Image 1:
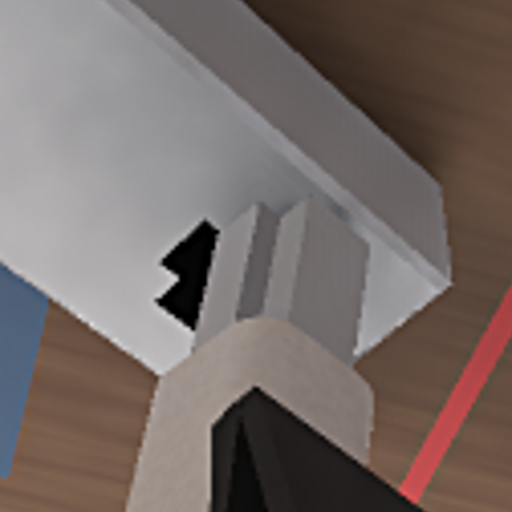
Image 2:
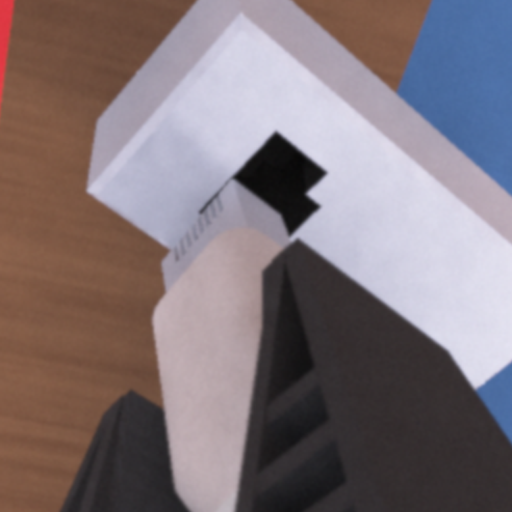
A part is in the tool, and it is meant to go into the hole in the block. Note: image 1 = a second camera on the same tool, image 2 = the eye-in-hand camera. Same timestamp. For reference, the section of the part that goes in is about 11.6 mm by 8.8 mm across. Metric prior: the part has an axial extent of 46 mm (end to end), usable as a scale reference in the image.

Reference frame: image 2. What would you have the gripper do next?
Swing the part's tail end 6.5 deg left and 7.6 deg away from the camera, pivoting on its tip. Shift the part 4.6 mm right and 3.9 mm towards the camera. Then guide it straight in.
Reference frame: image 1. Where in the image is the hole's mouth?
(234, 282)
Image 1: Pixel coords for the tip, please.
(290, 256)
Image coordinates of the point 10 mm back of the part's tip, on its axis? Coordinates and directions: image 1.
(273, 344)
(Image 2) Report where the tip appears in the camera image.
(220, 237)
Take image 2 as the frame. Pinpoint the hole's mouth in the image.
(262, 192)
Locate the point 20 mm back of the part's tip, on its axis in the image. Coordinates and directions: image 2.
(246, 332)
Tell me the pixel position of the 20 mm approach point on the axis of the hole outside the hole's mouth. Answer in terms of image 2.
(270, 308)
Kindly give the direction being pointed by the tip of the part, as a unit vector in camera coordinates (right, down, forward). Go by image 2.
[-0.15, -0.56, 0.81]
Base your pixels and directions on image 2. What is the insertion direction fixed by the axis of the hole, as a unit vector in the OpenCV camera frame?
[-0.04, -0.68, 0.73]
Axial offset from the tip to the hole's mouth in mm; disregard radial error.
2.0 mm
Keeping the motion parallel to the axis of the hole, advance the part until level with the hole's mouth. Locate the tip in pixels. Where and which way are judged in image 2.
(220, 227)
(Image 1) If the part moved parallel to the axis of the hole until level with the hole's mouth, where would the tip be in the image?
(290, 242)
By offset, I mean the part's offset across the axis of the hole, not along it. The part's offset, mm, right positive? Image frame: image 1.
4.5 mm
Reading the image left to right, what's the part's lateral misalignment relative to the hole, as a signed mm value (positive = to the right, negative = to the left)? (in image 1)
+4.5 mm
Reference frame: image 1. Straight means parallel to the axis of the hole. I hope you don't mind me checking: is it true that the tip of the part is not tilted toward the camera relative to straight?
No
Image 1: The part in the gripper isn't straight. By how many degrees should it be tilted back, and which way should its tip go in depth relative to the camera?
7.8°, tip away from the camera
